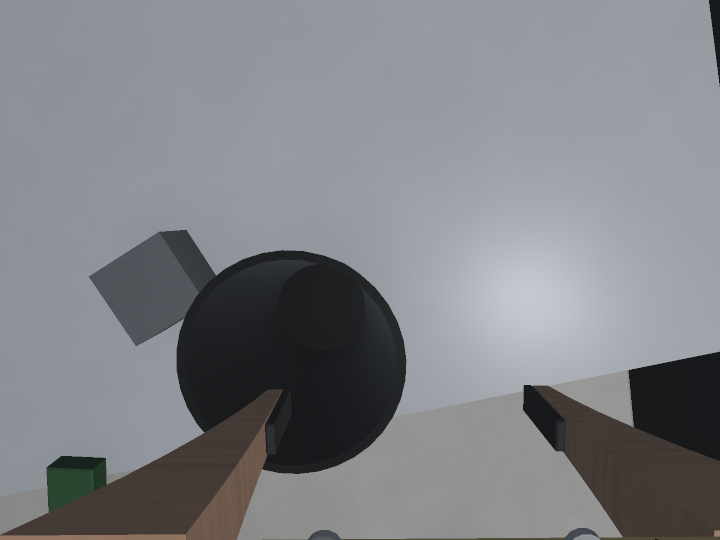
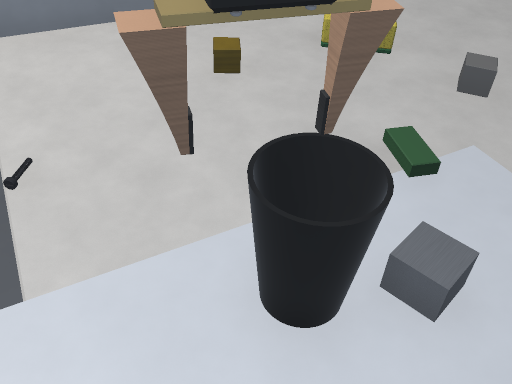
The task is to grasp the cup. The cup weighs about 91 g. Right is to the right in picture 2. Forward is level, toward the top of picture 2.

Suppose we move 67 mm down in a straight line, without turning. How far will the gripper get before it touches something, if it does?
All the way
